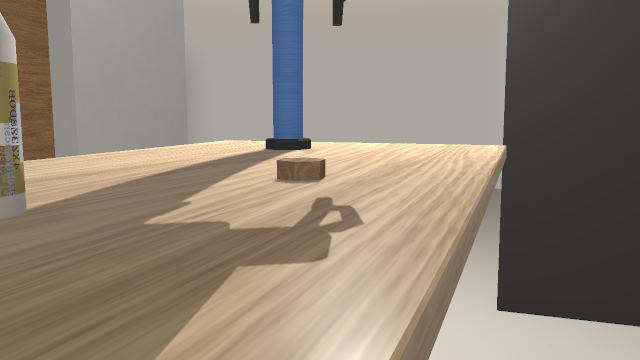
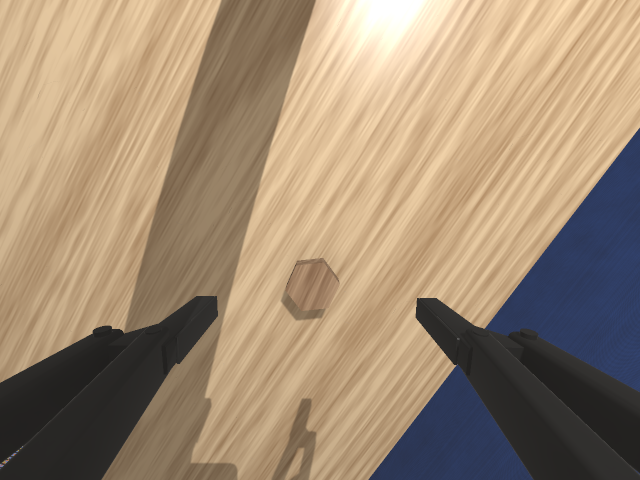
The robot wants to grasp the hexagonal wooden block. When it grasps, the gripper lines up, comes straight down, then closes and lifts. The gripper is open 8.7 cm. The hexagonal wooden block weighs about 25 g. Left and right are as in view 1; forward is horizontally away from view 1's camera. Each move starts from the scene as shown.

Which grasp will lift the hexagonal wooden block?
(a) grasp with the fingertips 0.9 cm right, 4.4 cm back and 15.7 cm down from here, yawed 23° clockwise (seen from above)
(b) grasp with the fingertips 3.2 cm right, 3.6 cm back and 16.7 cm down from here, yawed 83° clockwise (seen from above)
(a)

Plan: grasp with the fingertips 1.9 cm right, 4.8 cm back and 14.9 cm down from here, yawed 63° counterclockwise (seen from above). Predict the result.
The fingers miss it, and close on air.

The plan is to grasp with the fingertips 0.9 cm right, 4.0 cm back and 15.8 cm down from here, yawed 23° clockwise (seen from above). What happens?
It's held firmly, and lifts cleanly.

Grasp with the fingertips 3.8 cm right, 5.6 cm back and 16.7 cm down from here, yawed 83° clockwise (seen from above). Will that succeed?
No

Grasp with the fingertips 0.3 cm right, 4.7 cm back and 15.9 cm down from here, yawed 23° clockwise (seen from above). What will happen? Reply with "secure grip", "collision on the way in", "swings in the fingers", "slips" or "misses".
secure grip

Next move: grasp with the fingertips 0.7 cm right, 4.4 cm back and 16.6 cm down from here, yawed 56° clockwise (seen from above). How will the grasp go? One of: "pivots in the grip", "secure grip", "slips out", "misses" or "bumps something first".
secure grip
